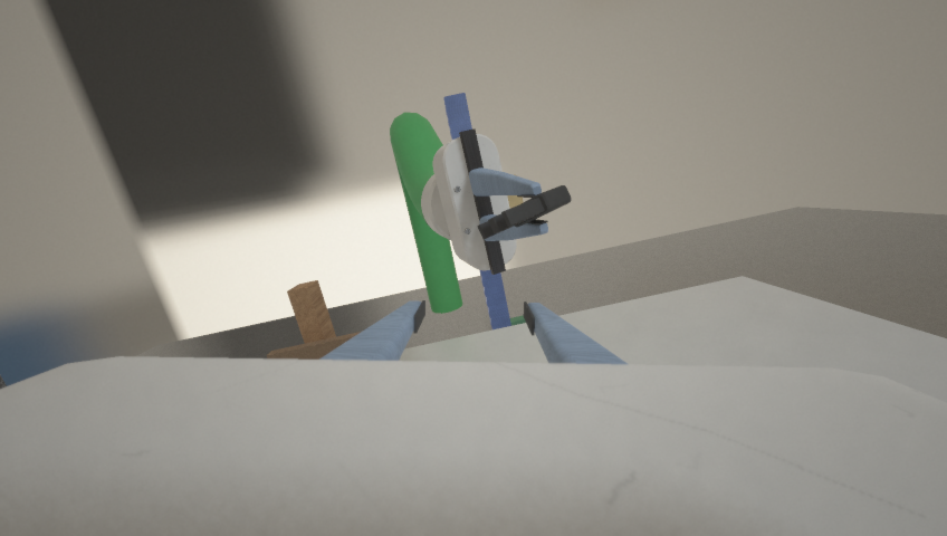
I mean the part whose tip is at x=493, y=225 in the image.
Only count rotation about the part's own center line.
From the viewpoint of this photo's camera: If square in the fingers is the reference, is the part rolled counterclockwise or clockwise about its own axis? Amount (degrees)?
Counterclockwise, 17°
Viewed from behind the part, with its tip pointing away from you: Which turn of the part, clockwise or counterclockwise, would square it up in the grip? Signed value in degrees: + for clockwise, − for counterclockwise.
-17
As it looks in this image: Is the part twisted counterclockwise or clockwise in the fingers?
Counterclockwise
